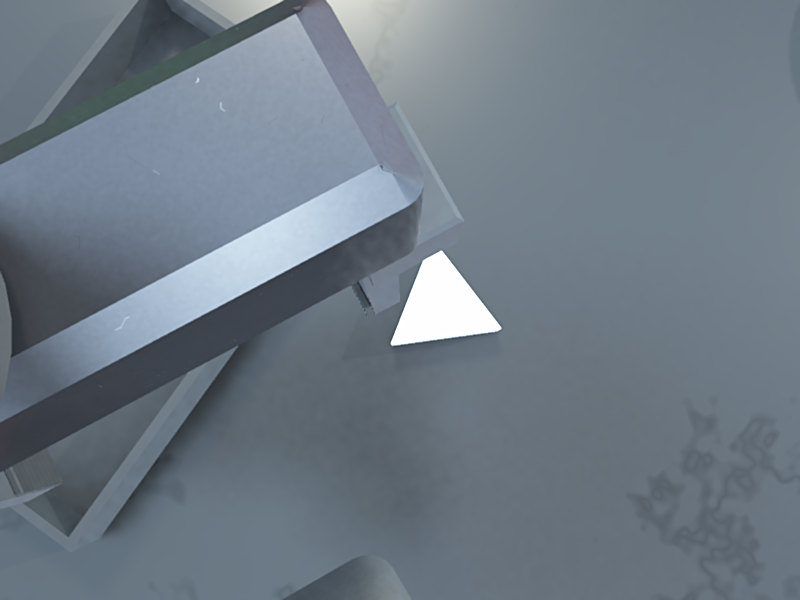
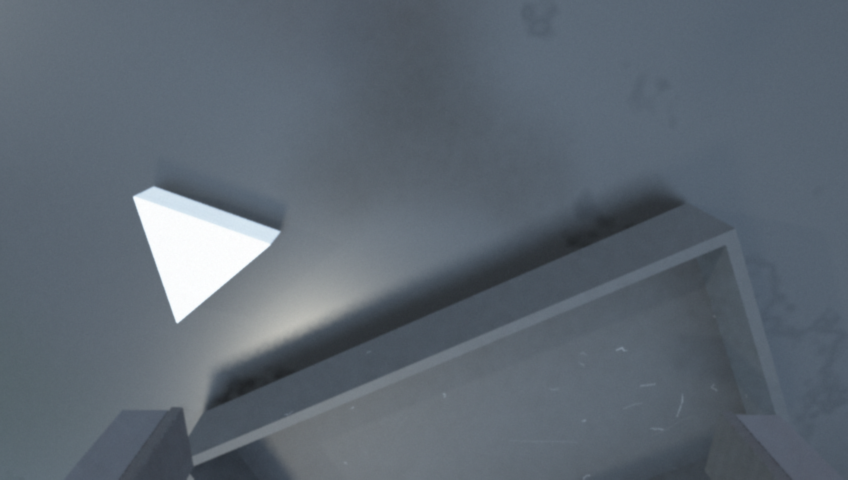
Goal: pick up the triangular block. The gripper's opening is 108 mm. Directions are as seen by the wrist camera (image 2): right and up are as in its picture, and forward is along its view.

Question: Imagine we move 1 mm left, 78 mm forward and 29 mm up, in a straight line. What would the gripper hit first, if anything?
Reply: The tray
